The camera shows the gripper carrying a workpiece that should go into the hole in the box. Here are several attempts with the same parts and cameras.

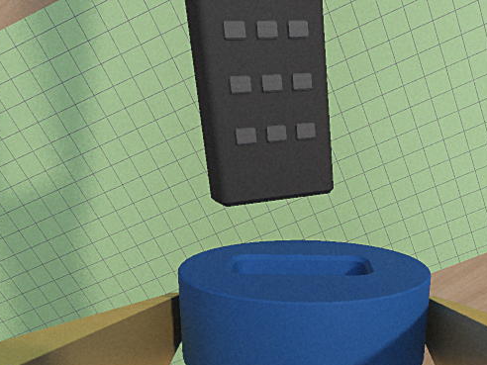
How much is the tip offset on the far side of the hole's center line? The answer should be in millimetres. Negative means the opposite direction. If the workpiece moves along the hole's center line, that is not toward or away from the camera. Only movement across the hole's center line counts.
7.8
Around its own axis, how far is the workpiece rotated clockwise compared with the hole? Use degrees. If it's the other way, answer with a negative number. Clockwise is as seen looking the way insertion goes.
-22
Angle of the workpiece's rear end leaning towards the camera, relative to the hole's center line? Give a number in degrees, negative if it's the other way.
1
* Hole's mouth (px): (299, 264)
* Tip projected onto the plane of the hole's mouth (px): (273, 257)

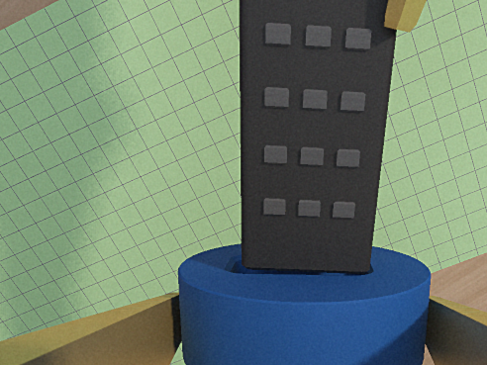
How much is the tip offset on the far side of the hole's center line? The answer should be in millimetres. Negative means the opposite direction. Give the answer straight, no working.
-6.8
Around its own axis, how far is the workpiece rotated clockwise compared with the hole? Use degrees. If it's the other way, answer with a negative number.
-1
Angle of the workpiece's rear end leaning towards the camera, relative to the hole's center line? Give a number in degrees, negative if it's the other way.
10
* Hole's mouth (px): (299, 264)
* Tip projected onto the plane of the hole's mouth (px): (305, 270)

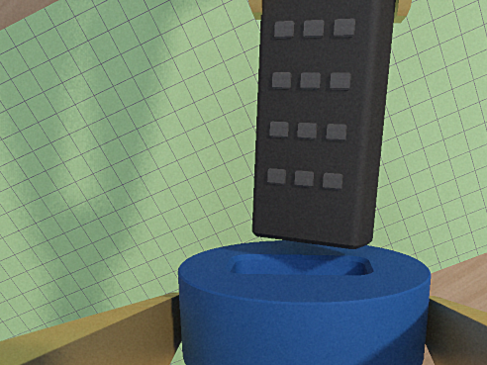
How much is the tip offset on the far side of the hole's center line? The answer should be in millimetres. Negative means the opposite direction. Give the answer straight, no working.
6.0
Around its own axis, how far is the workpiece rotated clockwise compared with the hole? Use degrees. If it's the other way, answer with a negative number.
24
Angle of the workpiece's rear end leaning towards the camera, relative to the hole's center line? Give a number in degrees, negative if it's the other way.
-3
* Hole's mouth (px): (299, 264)
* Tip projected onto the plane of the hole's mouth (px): (311, 259)

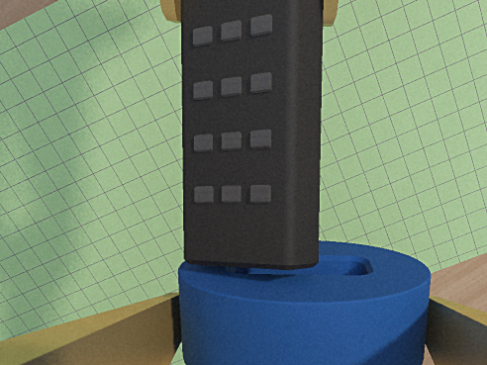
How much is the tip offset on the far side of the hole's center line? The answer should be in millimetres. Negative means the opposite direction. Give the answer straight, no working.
-12.0
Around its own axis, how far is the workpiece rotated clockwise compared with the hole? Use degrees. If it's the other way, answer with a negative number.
28
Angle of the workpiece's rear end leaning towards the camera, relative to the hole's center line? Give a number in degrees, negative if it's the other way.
-10
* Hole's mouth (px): (299, 264)
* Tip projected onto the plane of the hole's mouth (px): (250, 275)

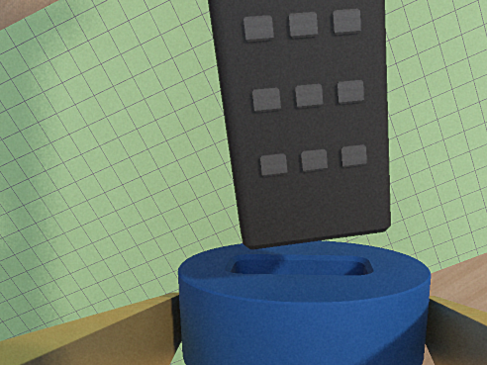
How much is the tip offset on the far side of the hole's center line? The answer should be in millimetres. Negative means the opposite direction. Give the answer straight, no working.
-24.0
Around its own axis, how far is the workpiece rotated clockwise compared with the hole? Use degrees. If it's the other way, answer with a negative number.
-9
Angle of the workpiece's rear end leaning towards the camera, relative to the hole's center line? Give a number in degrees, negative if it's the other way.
6
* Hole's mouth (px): (299, 264)
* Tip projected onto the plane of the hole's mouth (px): (313, 289)

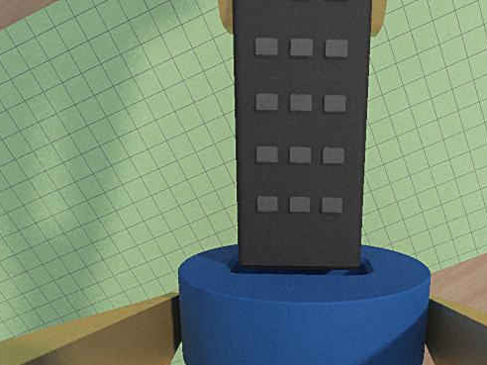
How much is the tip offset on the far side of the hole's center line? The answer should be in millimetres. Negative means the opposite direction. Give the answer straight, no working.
0.0
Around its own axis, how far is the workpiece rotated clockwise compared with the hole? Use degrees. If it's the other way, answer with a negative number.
0
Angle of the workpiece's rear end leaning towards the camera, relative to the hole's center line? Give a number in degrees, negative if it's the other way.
0
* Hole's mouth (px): (299, 264)
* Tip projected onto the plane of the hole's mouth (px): (299, 264)
